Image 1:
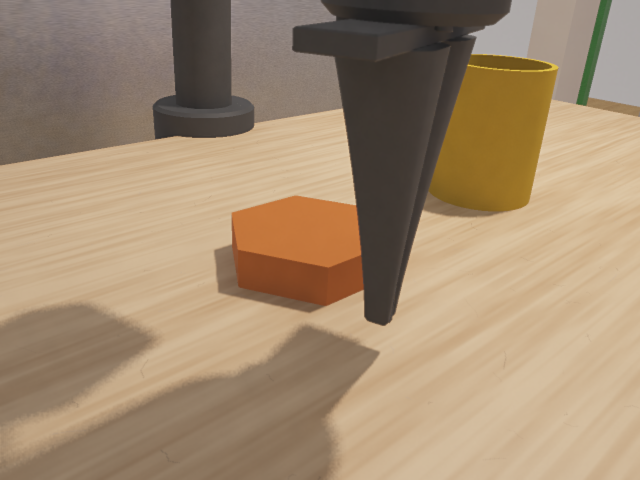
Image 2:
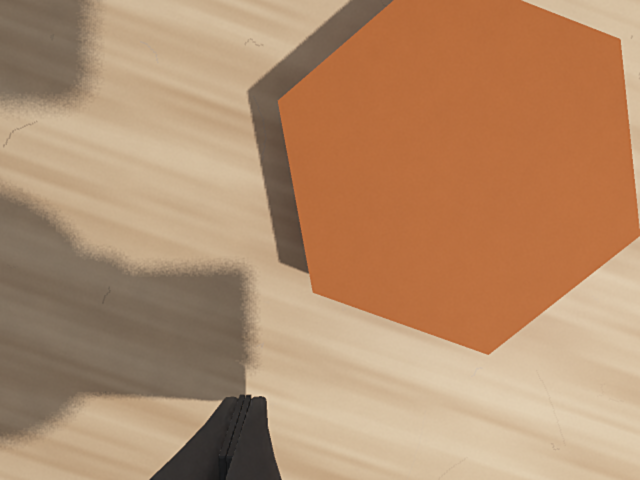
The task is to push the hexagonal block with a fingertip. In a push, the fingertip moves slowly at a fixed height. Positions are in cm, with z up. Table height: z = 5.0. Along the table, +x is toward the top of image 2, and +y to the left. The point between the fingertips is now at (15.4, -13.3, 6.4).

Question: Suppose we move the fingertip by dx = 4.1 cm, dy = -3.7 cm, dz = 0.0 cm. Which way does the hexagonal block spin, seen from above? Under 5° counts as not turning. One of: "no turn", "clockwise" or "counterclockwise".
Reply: no turn
